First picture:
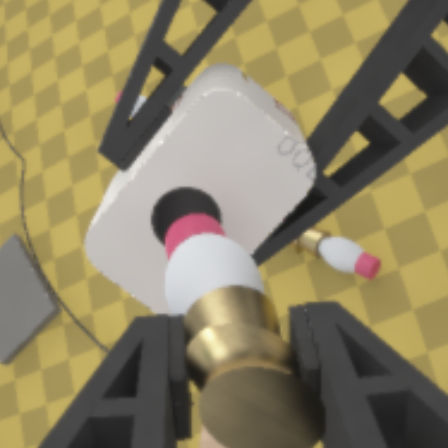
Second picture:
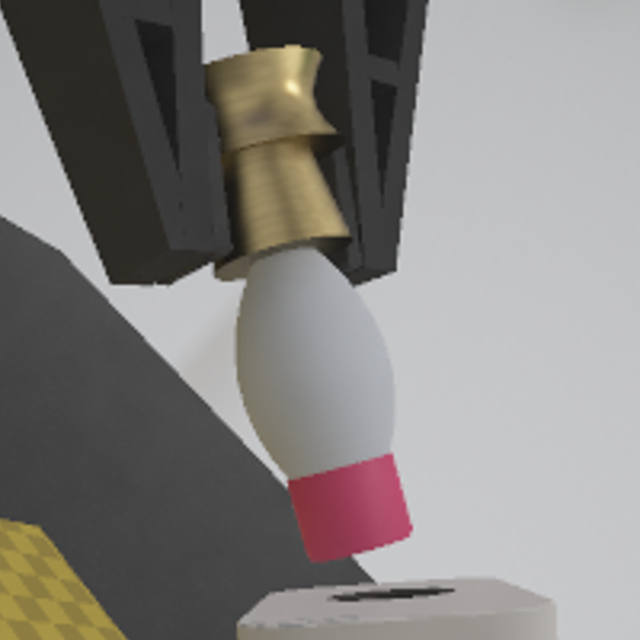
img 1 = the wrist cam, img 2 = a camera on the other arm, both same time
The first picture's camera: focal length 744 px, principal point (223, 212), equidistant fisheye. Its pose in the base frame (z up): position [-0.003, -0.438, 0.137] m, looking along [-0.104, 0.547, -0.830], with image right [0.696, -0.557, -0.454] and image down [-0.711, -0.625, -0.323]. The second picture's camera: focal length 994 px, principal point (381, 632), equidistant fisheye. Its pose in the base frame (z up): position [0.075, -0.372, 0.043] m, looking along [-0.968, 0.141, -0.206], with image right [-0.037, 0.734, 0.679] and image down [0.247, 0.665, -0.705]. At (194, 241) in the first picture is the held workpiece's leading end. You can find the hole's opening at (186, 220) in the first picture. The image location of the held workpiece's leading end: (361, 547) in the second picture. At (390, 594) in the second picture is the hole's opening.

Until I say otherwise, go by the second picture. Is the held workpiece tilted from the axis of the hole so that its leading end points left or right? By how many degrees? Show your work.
Leading end at (361, 547)
50 mm back along its center line: (236, 86)
If it were straight, that would be at (330, 84)
The difference has a component of 91.7 px left
At about 9.57 px/mm, that's 91.7 / 9.57 = 9.6 mm
Its rear end leans asin(9.6 / 50) = 11° that way, so its leading end points right
Answer: 11 degrees right
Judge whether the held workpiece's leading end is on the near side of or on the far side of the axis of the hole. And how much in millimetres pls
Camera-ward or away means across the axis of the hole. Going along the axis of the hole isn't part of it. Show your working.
The second picture: leading end at (361, 547), hole at (390, 594)
The first picture: leading end at (194, 241), hole at (186, 220)
Let g be the gap along the axis, d the offset away from the second picture's camera, and s the offset to the right in the second picture
s ≈ -2.6 mm
In the second picture it looks 4.9 mm out along the axis: 1.0 g + 0.07 d = 4.9
In the first picture it looks 3.4 mm out along the axis: 0.34 g + 0.78 d - 0.52 s = 3.4
Solving: g = 4.9 mm, d = 0.5 mm
Answer: 0.5 mm to the far side
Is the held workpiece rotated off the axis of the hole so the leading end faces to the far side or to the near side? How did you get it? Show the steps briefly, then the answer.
If it were straight, the held workpiece would be seen about 89° from end-on
It's seen about 84° from end-on
Its rear end leans 89 - 84 = 5° to the near side, so its leading end points to the far side
Answer: Far side
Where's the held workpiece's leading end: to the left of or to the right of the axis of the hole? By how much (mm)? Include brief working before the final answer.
Leading end at (361, 547), hole at (390, 594)
Gap along the axis ≈ 4.9 mm
Pushed straight in, it lands at (364, 595)
Its miss has a component of 26.1 px left
Scale that way ≈ 9.89 px/mm
Offset = 26.1 / 9.89 = 2.6 mm
Answer: 2.6 mm left
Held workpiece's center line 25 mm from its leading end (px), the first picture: (222, 310)
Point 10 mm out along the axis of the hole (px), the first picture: (183, 240)
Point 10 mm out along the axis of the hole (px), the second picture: (384, 495)
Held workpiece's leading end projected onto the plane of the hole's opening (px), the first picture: (195, 231)
